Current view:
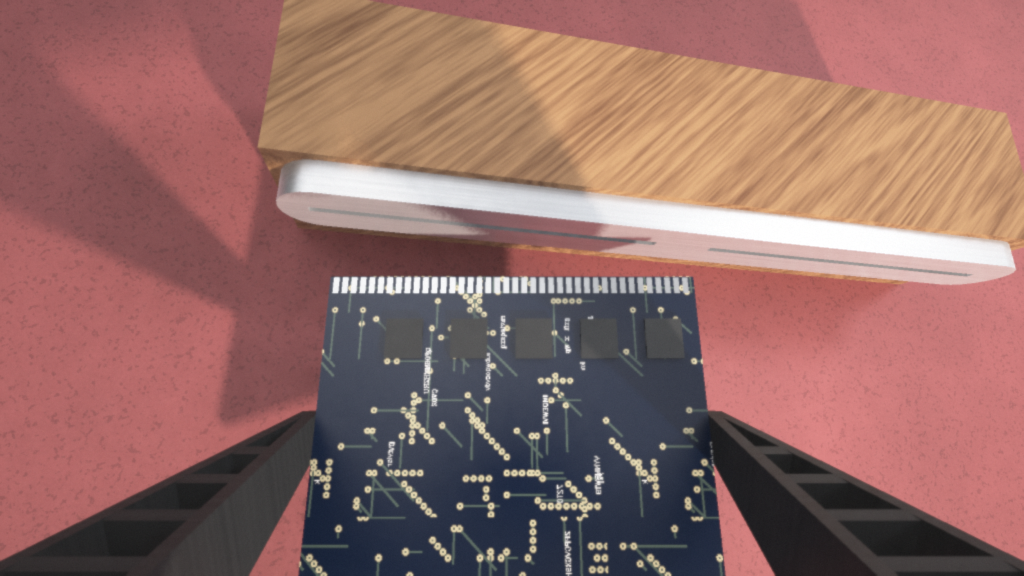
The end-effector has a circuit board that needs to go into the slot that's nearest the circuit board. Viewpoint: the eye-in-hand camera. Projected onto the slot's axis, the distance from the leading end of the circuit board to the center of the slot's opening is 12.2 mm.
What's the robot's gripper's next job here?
Twist the circuit board 12° clockwise, as seen from its back end. Shift the circuit board 4.7 mm left and 0.6 mm to the far side. Then slide it straight in.
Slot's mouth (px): (493, 227)
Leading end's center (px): (512, 277)
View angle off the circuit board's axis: 72°
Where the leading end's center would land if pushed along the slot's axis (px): (513, 227)
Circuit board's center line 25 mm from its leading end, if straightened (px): (509, 389)
